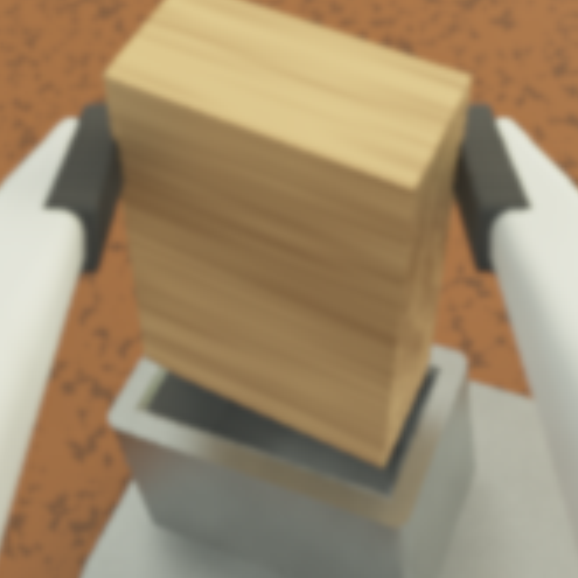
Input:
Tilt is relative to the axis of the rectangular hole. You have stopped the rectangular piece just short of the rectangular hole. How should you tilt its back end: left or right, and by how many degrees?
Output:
Left, 7°

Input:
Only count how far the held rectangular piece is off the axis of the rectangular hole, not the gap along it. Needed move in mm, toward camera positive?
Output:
-2.3 mm

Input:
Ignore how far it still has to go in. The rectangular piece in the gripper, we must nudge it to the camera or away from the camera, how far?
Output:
Away from the camera, 2.3 mm.

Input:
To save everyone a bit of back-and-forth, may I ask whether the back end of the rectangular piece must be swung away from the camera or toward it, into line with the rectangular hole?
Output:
Away

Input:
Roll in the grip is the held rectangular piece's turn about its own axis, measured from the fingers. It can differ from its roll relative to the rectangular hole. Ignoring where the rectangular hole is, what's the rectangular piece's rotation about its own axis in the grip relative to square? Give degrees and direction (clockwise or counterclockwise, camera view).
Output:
26° clockwise

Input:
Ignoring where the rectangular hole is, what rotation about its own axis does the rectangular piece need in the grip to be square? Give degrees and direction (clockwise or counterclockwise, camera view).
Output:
26° counterclockwise

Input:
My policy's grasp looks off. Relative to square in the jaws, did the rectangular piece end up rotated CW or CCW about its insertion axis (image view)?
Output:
CW

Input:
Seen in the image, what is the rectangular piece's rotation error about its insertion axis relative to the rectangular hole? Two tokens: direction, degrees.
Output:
clockwise 2

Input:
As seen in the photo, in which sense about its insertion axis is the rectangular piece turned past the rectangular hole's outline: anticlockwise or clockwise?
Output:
clockwise

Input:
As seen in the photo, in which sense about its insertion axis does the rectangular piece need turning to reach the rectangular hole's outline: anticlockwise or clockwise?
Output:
anticlockwise

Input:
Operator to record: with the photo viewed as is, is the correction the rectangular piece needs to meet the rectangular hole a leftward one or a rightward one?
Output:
Leftward

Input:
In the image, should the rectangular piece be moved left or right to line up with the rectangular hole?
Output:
Left
